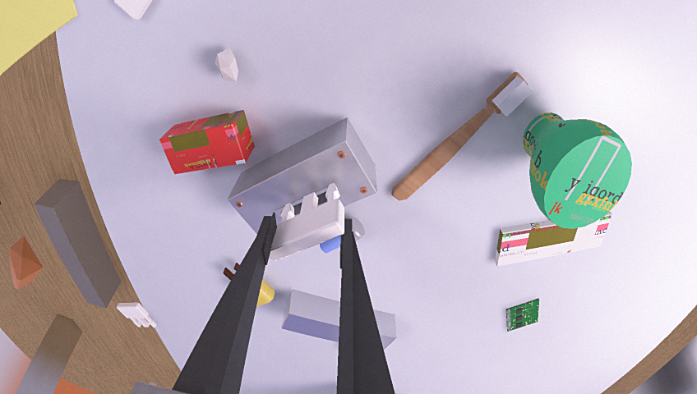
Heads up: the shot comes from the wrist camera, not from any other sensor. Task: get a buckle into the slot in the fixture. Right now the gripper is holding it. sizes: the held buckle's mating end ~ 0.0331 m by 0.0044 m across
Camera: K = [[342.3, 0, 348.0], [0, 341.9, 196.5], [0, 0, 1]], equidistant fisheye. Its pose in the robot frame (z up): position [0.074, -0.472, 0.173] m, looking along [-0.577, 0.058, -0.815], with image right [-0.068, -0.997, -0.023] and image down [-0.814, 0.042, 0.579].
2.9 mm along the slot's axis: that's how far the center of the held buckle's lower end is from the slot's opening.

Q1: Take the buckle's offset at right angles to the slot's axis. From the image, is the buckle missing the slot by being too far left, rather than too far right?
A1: No
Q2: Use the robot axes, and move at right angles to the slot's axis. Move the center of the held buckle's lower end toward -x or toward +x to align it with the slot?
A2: -x
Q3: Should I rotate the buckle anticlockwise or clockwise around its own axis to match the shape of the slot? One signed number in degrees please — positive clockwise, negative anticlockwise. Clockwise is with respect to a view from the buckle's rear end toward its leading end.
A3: -2
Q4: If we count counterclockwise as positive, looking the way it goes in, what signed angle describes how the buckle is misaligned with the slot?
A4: -2°
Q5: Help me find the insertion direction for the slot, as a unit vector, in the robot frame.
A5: [0.00, 0.00, -1.00]
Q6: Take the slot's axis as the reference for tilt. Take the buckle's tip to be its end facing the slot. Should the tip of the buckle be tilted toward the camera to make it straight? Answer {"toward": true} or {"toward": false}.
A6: {"toward": true}
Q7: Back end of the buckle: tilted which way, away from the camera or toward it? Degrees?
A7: Toward the camera, 5°
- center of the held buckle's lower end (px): [310, 197]
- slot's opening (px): [307, 204]
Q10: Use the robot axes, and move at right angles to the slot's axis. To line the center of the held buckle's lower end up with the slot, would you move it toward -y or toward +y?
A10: +y
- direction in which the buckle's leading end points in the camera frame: [-0.01, -0.51, 0.86]
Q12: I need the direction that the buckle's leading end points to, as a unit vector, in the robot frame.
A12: [-0.08, 0.04, -1.00]
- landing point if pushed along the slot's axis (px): [311, 194]
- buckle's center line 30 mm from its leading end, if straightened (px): [303, 235]
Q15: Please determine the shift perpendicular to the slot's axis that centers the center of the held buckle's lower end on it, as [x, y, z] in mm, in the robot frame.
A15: [-7.1, 3.1, 0.0]
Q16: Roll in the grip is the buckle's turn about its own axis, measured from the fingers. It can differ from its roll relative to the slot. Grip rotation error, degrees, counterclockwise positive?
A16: +28°
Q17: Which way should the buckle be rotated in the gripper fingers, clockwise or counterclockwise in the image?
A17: Clockwise
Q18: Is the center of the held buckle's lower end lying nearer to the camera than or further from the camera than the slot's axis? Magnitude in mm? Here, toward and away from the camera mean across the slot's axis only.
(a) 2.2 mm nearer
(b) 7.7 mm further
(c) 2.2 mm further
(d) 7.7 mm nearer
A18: d
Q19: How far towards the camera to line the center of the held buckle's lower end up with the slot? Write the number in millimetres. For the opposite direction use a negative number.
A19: -7.7
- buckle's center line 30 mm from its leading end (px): [305, 230]
